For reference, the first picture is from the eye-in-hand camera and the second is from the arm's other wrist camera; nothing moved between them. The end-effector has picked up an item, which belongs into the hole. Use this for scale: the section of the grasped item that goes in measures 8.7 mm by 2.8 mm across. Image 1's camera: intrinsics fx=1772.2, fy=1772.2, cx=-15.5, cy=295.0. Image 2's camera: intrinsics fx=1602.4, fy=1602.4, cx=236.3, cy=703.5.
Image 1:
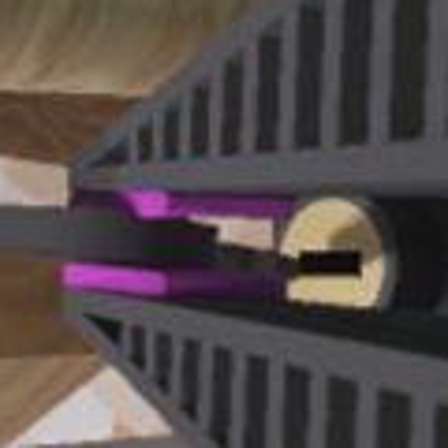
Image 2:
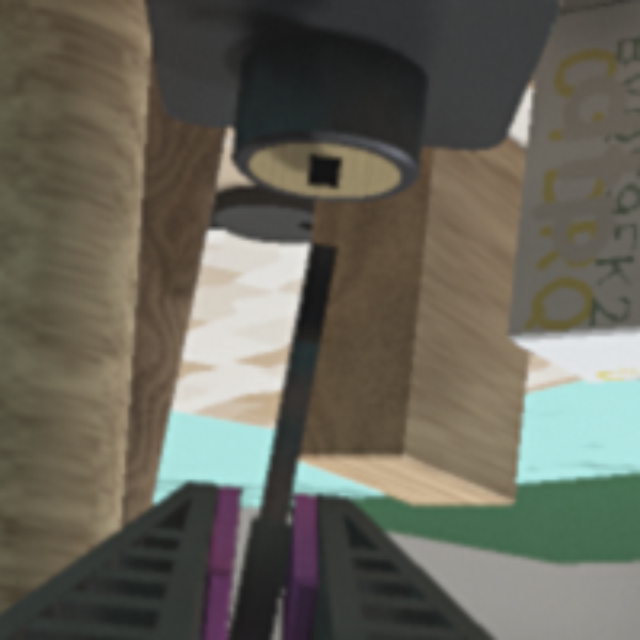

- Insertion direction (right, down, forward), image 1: [0.76, -0.01, 0.65]
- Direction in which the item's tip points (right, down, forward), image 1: [0.59, 0.06, 0.81]
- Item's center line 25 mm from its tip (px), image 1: (176, 250)
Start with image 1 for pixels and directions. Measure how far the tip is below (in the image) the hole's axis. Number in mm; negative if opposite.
0.6
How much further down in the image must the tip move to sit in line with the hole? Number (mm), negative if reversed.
-0.6
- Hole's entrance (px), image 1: (330, 264)
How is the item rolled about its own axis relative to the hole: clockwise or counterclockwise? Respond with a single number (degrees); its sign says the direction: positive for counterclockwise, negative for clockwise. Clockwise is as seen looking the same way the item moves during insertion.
-1
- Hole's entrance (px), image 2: (324, 171)
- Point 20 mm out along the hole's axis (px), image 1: (211, 263)
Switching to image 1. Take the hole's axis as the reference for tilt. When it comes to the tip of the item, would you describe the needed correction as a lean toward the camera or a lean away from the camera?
Toward
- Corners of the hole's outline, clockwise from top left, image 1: (299, 249), (363, 250), (362, 279), (298, 277)
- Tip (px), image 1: (289, 269)
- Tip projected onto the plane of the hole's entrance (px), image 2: (331, 169)
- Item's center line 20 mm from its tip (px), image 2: (287, 442)
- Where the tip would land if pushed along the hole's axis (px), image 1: (334, 269)
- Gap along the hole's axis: 7.9 mm
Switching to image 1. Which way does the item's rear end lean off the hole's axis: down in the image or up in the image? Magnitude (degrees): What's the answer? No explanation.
4° up
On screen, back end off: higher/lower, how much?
Higher, 4°
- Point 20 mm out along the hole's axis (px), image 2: (303, 376)
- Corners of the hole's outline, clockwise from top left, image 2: (309, 153), (343, 156), (338, 188), (306, 185)
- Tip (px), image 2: (322, 251)
